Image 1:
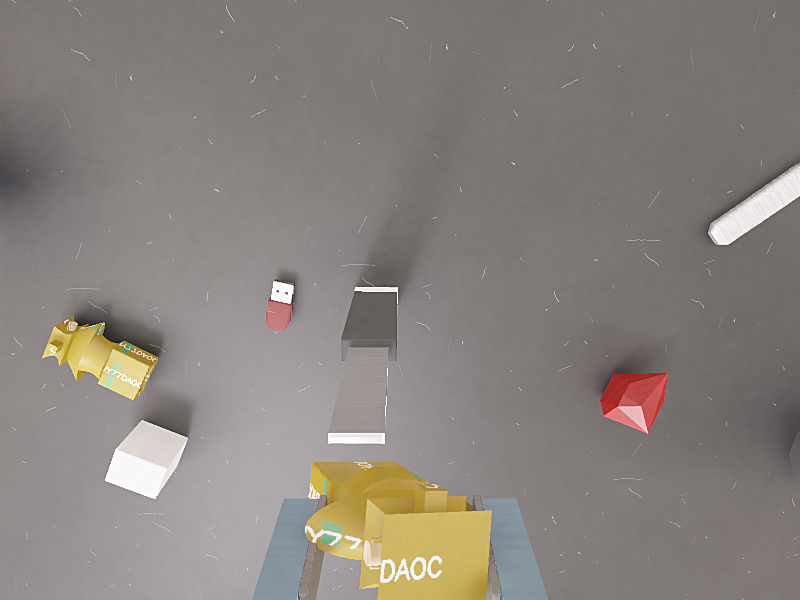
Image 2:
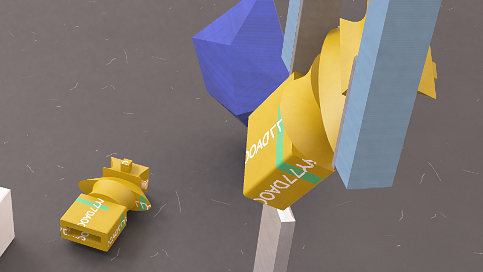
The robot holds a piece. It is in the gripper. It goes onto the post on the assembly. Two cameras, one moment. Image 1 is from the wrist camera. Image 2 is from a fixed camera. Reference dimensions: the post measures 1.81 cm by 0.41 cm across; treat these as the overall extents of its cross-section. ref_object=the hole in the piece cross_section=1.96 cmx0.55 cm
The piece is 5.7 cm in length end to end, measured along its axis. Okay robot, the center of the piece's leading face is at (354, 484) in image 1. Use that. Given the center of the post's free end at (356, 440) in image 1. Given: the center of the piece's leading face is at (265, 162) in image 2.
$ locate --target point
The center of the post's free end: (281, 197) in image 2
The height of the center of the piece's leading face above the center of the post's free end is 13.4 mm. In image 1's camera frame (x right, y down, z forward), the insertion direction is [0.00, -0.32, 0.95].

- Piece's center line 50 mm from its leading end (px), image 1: (423, 547)
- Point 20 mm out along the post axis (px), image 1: (350, 481)
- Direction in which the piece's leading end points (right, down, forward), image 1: [-0.37, 0.07, 0.92]
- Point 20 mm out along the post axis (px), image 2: (290, 141)
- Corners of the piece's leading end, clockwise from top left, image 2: (248, 115), (286, 131), (284, 212), (242, 196)
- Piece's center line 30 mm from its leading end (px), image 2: (330, 105)
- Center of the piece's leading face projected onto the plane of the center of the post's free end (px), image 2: (260, 199)
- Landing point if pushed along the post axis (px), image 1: (357, 456)

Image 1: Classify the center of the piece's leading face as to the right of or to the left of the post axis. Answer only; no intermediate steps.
Right

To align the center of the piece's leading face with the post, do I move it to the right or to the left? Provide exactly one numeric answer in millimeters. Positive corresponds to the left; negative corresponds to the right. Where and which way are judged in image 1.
+1.2

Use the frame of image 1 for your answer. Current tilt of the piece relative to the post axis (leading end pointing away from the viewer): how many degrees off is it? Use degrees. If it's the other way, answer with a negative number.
+26

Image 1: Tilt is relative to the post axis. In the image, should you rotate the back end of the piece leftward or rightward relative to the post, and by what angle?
Leftward, 19°

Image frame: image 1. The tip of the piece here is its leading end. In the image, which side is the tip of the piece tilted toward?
Left

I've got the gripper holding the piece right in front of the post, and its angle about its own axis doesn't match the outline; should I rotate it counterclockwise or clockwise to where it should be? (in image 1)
Rotate it 9° counterclockwise.

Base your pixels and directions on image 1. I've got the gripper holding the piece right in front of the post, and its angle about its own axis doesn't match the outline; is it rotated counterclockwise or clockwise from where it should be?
It's rotated 9° clockwise from where it should be.

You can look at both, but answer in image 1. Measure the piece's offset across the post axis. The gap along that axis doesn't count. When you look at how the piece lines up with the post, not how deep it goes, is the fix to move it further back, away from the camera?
No

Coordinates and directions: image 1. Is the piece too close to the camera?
No.
